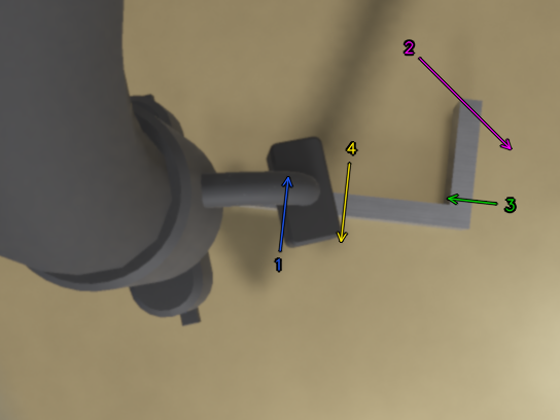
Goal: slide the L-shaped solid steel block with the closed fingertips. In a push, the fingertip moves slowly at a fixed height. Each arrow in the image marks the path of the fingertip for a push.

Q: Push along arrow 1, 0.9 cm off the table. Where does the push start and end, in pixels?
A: From [280, 250] to [288, 177]

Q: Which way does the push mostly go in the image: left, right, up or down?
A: up

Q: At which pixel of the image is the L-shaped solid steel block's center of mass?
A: [380, 191]

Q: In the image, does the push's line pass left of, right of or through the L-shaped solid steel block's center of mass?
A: Left of it

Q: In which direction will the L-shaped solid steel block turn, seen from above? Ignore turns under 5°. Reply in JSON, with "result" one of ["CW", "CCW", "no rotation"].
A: {"result": "CW"}
